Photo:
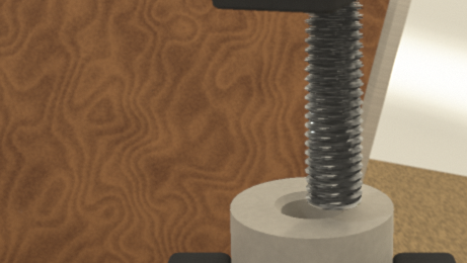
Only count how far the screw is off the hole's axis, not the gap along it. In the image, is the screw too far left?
No
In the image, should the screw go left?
Yes
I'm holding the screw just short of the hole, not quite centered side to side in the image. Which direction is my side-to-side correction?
Leftward.
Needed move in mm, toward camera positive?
-4 mm
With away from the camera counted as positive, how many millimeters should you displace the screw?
4 mm
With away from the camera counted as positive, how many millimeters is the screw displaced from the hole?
-4 mm
